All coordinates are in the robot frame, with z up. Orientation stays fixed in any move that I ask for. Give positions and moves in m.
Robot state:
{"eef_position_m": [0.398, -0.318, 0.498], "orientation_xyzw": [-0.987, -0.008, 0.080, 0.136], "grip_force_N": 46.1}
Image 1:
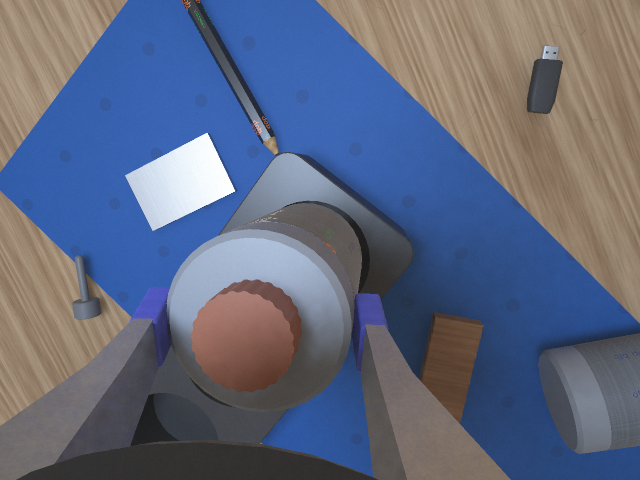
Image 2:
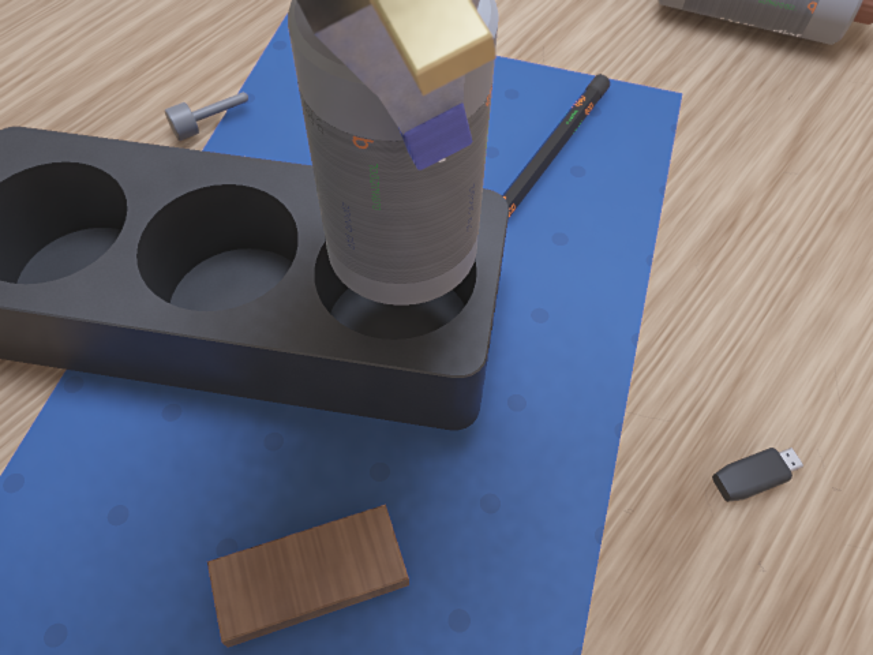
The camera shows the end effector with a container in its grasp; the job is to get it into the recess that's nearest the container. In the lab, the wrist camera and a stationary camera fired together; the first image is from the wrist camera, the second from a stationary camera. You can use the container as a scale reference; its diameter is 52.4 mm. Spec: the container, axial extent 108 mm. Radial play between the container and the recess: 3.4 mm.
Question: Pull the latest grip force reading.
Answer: 46.1 N

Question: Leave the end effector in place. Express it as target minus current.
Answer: [0.000, 0.000, 0.000]
